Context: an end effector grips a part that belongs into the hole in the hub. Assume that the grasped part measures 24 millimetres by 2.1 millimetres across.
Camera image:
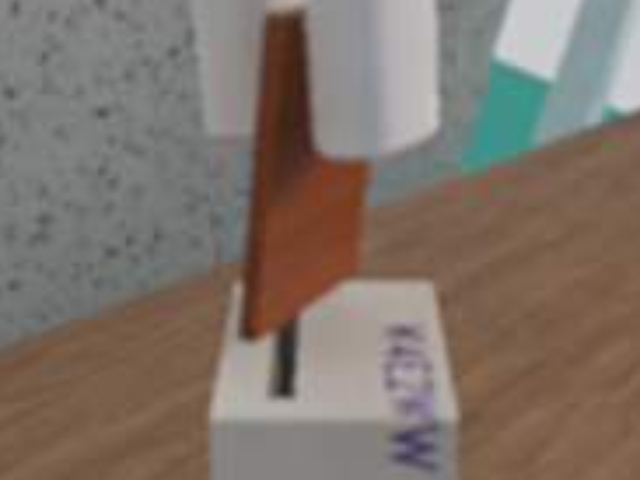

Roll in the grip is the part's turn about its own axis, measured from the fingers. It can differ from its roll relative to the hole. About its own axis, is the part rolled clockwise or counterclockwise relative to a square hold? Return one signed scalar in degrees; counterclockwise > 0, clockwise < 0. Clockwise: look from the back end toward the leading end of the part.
12

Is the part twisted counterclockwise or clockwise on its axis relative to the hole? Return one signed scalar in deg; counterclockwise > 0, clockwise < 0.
-26

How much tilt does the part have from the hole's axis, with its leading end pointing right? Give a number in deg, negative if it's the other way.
-6

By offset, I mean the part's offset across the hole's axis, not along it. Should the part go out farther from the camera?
No

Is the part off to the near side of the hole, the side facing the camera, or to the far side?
far
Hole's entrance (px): [285, 344]
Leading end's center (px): [300, 306]
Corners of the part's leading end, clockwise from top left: [236, 340], [339, 272], [355, 276], [255, 345]
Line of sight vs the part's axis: 67°
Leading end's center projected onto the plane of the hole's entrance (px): [300, 322]
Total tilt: 6°
